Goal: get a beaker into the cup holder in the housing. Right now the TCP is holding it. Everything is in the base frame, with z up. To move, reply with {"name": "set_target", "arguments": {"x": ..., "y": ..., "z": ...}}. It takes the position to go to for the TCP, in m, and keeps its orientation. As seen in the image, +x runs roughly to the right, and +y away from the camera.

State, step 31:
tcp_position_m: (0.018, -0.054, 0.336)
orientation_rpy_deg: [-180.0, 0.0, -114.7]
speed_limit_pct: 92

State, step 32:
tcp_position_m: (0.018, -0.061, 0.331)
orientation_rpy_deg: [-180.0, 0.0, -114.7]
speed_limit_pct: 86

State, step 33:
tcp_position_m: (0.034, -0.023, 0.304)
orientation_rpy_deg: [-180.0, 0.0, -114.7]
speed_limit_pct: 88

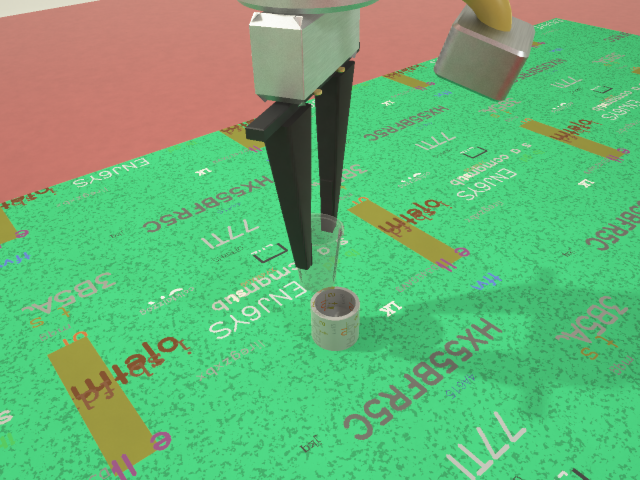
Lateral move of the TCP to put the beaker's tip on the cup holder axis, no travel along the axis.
{"name": "set_target", "arguments": {"x": 0.045, "y": -0.029, "z": 0.304}}

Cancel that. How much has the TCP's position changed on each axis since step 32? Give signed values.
(0.016, 0.038, -0.027)

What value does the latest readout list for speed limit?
88%
